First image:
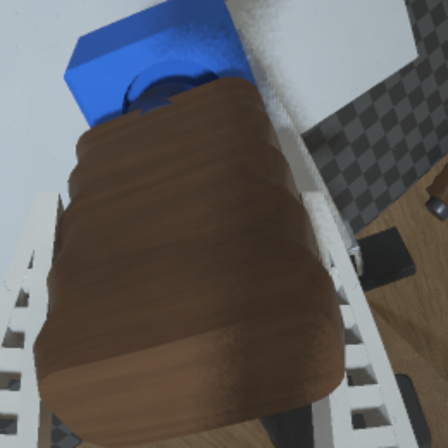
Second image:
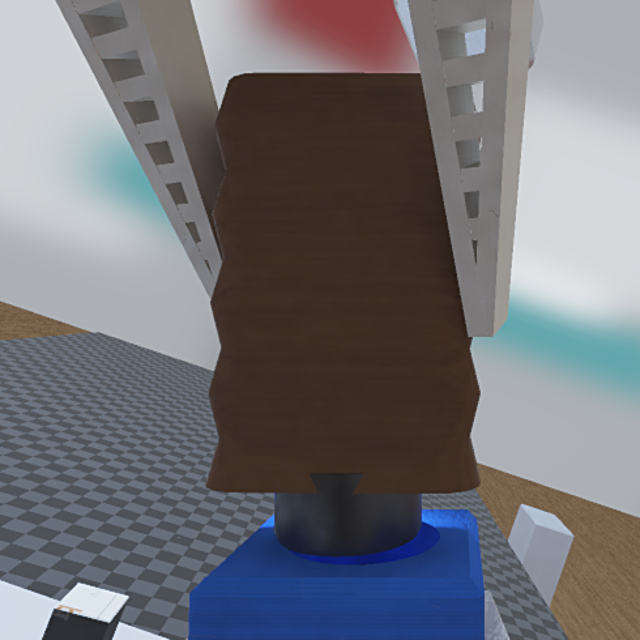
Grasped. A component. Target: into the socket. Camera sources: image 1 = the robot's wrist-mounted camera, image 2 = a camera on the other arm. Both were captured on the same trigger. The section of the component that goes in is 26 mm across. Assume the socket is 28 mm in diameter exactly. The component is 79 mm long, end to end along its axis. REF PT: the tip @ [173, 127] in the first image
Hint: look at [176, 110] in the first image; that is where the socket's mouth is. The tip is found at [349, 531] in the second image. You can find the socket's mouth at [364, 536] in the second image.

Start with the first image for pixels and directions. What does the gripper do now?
Move the component 1 mm right and 4 mm to the near side. Then push it straight in.
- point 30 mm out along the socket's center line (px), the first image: [181, 173]
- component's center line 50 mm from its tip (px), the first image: [183, 258]
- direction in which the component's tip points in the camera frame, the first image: [-0.01, -0.56, 0.83]
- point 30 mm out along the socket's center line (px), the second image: [365, 373]
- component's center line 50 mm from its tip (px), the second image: [353, 254]
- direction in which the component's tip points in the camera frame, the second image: [0.00, 1.00, -0.05]
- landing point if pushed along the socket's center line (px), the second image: [349, 542]
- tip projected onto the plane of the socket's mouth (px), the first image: [173, 124]
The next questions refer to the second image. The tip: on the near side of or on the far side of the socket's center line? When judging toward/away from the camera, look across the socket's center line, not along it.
near side
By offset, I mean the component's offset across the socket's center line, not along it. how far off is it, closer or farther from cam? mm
closer, 3 mm
